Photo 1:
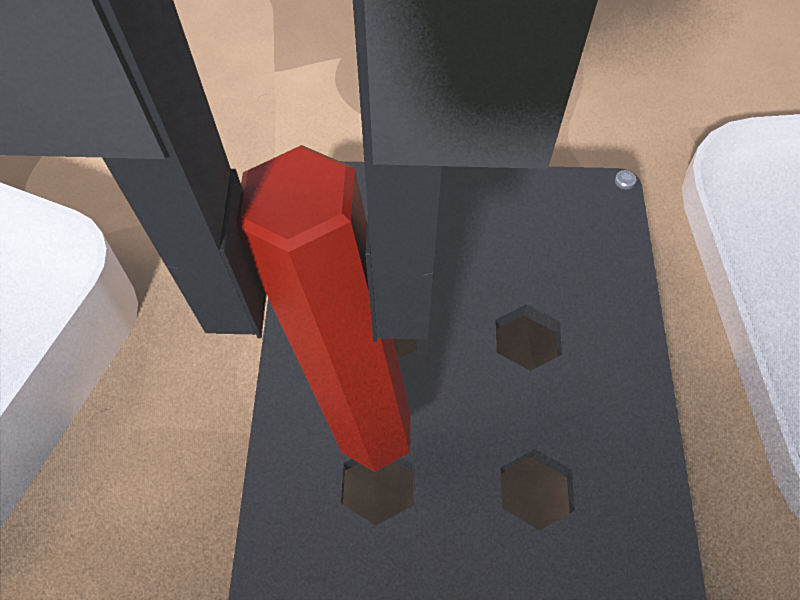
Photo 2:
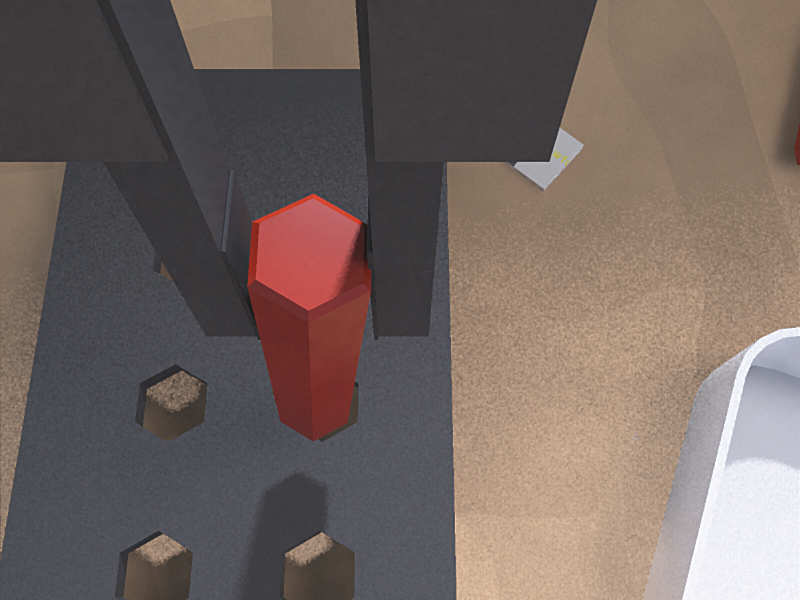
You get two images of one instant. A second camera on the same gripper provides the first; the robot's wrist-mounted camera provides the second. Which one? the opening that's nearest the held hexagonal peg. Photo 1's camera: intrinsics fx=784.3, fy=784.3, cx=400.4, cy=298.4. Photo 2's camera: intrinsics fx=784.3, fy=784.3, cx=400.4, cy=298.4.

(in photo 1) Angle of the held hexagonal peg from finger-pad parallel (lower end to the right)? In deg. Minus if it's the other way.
6
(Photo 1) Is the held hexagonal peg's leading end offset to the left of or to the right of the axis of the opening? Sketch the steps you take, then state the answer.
Lower end at (377, 435), opening at (378, 483)
Gap along the axis ≈ 22.0 mm
Pushed straight in, it lands at (379, 464)
Its miss has a component of 2.4 px to the right
Scale that way ≈ 3.76 px/mm
Offset = 2.4 / 3.76 = 0.6 mm
So: right
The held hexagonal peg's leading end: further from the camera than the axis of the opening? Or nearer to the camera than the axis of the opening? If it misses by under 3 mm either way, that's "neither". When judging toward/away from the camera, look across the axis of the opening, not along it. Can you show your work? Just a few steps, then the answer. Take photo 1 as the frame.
Photo 1: lower end at (377, 435), opening at (378, 483)
Photo 2: lower end at (314, 404), opening at (323, 402)
Let g be the gap along the axis, d the offset away from photo 1's camera, and s the offset to the right in photo 1
s ≈ 0.6 mm
In photo 1 it looks 11.4 mm out along the axis: 0.29 g + 0.96 d - 0.01 s = 11.4
In photo 2 it looks 0.5 mm out along the axis: 0.24 g - 0.93 d + 0.29 s = 0.5
Solving: g = 21.8 mm, d = 5.3 mm
So: further
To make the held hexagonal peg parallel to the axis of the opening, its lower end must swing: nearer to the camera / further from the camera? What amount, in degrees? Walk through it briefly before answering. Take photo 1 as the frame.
If it were straight, the held hexagonal peg would be seen about 20° from end-on
It's seen about 22° from end-on
Its back end leans 22 - 20 = 2° further from the camera, so its lower end points nearer to the camera
So: further, 2°
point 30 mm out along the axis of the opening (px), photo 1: (375, 445)
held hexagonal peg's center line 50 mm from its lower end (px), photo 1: (345, 342)
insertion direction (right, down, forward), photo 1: [0.00, 0.50, 0.87]
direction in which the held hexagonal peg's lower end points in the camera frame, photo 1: [0.09, 0.50, 0.86]
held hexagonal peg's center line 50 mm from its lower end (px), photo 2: (313, 348)
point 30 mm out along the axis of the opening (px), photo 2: (312, 375)
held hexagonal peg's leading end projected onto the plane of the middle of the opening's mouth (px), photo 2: (322, 421)
